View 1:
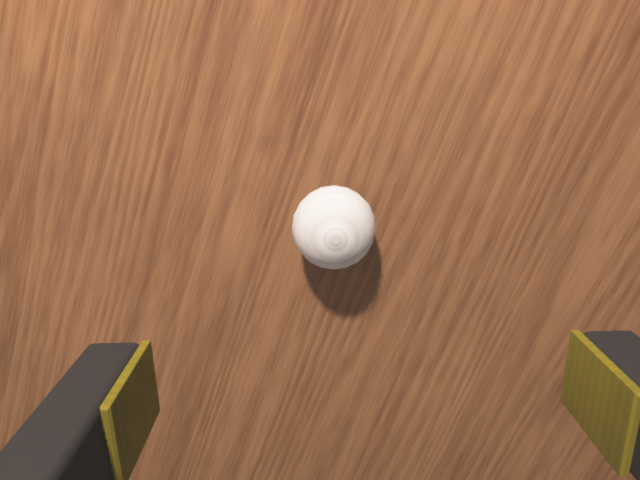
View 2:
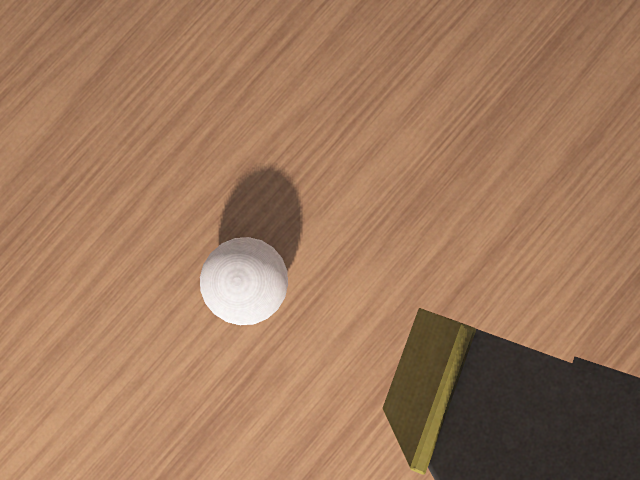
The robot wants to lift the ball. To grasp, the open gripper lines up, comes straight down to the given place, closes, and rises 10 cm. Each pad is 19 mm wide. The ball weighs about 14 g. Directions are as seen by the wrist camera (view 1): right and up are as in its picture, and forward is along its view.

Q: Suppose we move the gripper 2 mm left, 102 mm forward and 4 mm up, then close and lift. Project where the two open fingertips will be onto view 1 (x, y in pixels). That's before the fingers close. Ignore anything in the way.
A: (226, 304) and (448, 299)

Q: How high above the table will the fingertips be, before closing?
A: 23 mm

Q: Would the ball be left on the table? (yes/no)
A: yes

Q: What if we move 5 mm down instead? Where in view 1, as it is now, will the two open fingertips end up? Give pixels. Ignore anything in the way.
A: (156, 398) and (564, 388)

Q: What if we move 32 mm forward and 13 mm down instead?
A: (190, 389) and (513, 381)

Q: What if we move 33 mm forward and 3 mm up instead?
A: (190, 335) and (512, 327)
